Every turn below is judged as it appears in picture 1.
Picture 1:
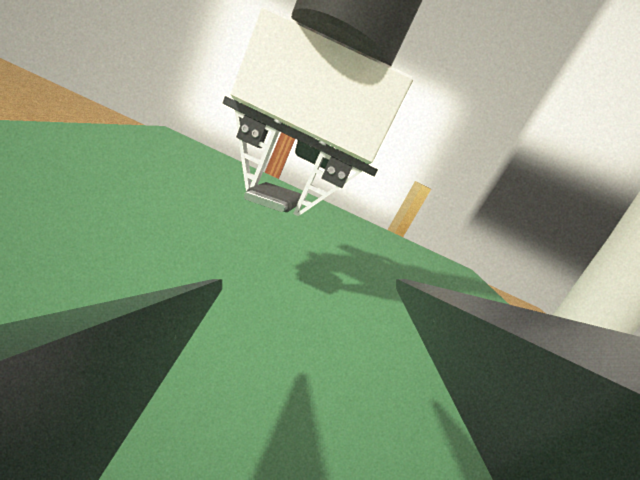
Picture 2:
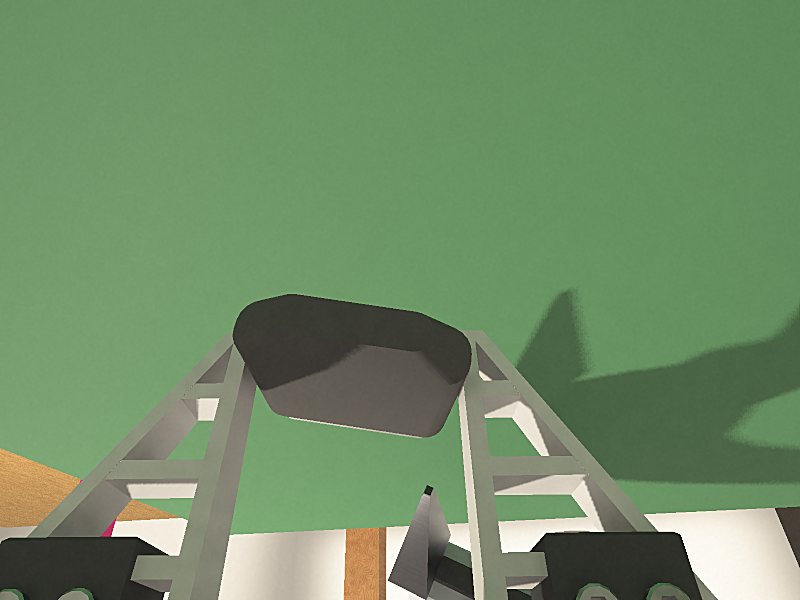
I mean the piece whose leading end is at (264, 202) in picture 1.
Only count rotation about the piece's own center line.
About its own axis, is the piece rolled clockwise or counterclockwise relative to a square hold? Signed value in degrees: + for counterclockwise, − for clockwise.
8.3
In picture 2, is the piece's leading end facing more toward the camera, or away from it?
away
